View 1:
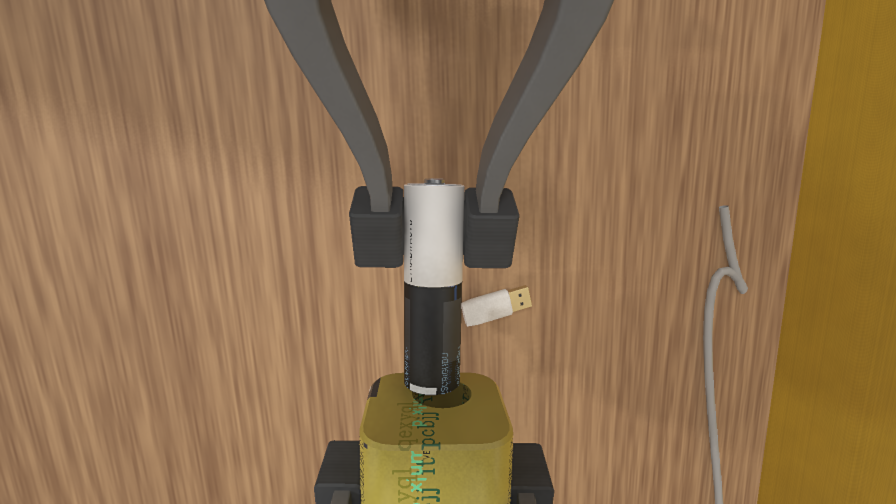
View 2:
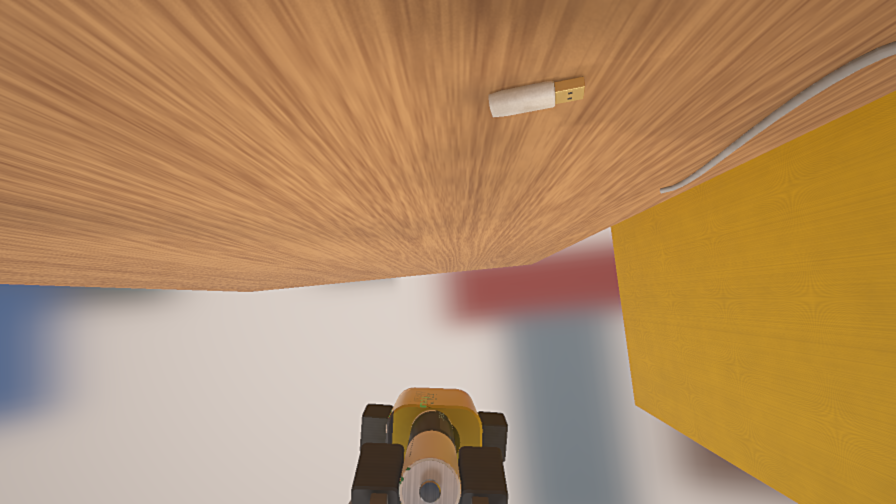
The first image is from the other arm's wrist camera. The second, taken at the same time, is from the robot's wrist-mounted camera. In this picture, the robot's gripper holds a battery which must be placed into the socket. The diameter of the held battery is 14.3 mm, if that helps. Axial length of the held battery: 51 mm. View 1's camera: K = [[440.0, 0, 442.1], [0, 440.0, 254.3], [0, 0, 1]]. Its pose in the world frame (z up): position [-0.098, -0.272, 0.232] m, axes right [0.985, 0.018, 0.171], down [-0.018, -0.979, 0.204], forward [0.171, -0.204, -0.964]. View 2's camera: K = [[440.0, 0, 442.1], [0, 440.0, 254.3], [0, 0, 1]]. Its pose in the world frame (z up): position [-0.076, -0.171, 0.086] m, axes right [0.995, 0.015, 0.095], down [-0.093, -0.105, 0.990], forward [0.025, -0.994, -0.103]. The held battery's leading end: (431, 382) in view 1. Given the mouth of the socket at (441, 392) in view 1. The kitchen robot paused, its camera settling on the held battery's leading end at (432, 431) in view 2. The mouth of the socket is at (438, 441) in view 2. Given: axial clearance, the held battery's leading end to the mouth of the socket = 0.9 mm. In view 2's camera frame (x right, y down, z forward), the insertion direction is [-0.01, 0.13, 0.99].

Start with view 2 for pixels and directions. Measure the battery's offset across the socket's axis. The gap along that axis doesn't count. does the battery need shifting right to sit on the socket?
yes

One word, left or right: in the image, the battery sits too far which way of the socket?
left
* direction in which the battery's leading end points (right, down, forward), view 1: [-0.02, 0.98, 0.18]
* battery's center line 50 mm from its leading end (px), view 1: (434, 184)
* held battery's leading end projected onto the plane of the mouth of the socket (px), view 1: (431, 385)
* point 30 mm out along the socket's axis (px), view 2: (439, 473)
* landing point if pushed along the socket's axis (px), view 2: (432, 430)
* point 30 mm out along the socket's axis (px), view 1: (443, 274)
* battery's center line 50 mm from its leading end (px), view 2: (430, 490)

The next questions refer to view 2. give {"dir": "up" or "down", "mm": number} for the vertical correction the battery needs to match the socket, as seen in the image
{"dir": "down", "mm": 4}

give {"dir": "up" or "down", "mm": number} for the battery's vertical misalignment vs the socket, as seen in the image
{"dir": "up", "mm": 4}

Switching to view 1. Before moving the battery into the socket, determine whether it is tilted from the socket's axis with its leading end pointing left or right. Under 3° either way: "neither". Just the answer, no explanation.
neither

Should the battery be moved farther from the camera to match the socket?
No

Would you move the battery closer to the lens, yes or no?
Yes
